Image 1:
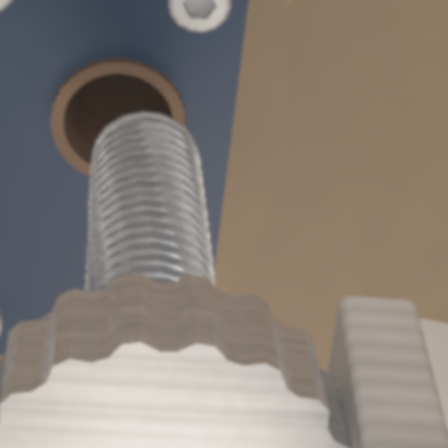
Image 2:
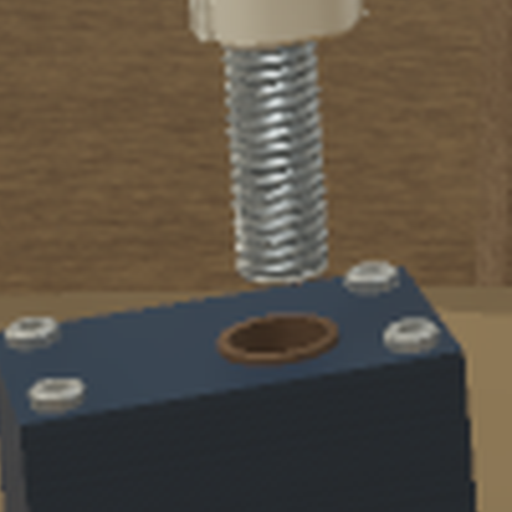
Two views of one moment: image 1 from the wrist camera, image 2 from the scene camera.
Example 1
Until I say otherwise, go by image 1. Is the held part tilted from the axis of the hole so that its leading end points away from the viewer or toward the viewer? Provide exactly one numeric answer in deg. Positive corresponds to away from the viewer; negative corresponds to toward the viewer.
+1
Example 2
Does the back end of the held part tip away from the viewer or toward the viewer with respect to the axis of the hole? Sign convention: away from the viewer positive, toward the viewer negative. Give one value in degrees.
-1
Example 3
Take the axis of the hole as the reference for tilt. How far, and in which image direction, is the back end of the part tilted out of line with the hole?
2° to the right
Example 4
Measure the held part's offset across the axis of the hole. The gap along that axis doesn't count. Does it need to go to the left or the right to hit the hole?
left
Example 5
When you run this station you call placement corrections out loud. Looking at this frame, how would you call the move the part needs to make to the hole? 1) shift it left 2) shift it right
1
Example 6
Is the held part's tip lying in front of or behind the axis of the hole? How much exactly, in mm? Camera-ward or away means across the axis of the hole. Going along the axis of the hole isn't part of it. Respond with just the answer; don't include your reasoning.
In front, 0.8 mm
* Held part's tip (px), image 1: (145, 158)
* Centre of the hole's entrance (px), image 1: (118, 123)
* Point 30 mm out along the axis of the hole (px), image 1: (106, 265)
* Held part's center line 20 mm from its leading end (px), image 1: (149, 255)
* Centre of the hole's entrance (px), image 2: (277, 335)
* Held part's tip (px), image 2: (283, 269)
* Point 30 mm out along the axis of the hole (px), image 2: (258, 108)
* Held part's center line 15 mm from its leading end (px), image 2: (276, 156)
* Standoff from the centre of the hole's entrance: 9.6 mm
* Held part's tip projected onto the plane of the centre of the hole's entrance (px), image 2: (289, 342)
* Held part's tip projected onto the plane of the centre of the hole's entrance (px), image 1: (146, 119)
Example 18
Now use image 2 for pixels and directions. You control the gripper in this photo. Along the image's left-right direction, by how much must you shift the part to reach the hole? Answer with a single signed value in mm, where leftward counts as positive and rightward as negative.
+1.4 mm
